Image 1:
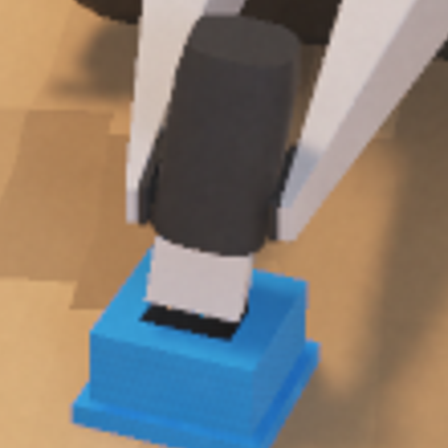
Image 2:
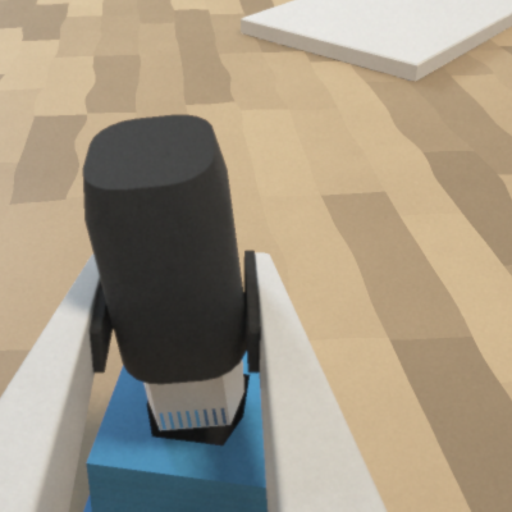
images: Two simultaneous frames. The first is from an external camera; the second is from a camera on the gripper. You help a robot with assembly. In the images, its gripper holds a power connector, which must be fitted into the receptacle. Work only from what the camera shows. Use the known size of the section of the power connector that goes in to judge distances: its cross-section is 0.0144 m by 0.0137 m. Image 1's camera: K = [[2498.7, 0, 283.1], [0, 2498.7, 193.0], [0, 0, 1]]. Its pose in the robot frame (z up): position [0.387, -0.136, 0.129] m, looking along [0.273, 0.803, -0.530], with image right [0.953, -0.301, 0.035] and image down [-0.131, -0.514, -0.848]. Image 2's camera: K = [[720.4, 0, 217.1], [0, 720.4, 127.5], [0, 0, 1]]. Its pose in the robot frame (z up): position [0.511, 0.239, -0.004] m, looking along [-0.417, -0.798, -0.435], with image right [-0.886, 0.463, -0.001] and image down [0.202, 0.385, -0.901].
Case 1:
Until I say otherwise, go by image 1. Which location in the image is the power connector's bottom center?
(200, 291)
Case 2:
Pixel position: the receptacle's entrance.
(200, 306)
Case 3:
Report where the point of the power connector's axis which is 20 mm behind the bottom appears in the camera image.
(219, 176)
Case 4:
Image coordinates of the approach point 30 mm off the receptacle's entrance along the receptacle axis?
(203, 138)
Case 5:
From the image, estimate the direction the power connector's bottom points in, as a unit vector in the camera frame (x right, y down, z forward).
[-0.16, 0.87, 0.47]
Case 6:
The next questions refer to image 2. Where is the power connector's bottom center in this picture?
(196, 389)
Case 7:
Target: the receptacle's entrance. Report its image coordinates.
(196, 403)
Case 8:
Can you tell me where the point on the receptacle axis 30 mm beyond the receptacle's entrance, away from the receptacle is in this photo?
(193, 238)
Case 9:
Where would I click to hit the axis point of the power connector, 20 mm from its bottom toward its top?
(177, 290)
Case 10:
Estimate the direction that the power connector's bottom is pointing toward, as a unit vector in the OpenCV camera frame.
[0.12, 0.86, 0.51]
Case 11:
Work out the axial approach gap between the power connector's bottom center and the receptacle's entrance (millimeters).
3
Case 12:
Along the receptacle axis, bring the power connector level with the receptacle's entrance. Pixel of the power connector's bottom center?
(196, 403)
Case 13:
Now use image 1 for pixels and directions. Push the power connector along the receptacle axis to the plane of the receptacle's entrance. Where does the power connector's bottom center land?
(199, 306)
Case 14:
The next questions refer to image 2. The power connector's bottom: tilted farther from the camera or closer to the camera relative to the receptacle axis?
farther
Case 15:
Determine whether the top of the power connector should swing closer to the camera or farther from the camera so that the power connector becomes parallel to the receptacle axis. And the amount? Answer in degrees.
5° farther
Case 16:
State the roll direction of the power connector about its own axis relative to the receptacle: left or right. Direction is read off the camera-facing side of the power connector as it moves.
right
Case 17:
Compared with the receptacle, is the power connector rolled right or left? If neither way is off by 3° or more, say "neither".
right
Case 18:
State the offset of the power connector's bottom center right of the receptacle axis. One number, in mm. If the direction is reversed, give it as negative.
0
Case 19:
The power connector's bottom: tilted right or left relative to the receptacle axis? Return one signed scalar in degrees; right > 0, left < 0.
+7
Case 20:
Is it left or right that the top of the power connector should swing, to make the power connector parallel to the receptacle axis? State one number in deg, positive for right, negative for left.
+7
